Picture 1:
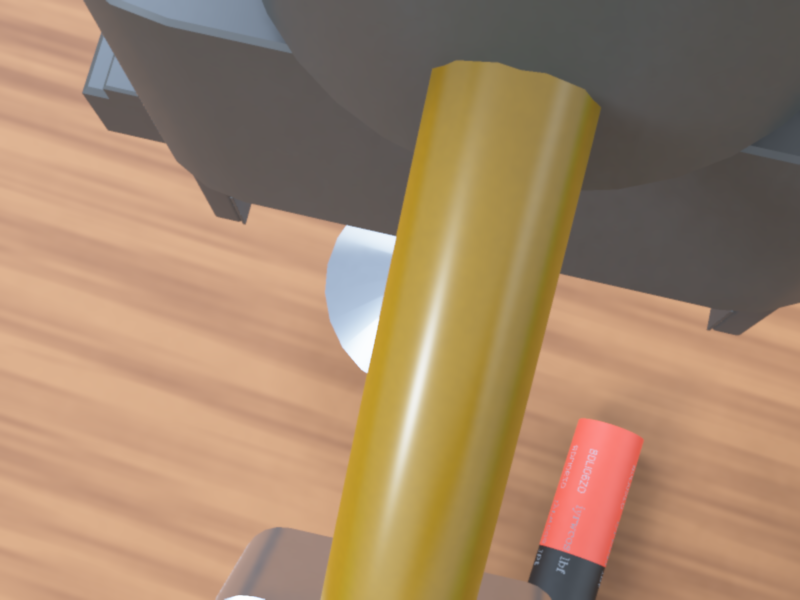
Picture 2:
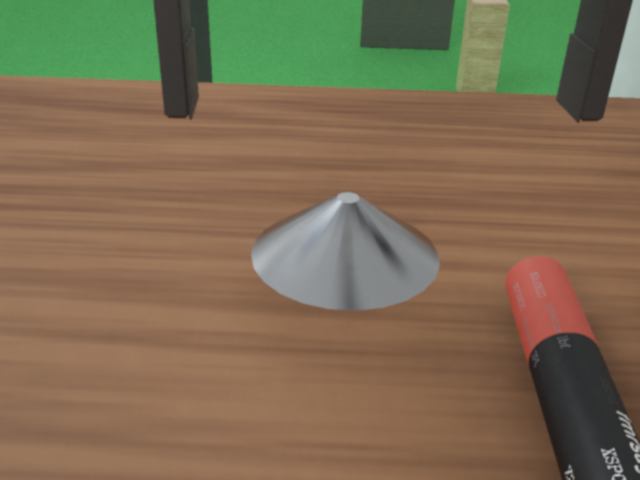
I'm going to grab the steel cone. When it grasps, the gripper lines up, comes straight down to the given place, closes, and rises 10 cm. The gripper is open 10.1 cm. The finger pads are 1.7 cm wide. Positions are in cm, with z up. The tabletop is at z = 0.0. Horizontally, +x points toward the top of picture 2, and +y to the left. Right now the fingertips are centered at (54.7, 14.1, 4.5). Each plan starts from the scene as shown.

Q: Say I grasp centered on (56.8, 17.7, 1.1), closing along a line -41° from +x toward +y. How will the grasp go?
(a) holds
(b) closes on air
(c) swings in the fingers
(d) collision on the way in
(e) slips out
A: b

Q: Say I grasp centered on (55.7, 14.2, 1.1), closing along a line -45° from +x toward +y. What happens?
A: It slips out of the fingers as they lift.

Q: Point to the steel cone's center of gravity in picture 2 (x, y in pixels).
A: (346, 238)
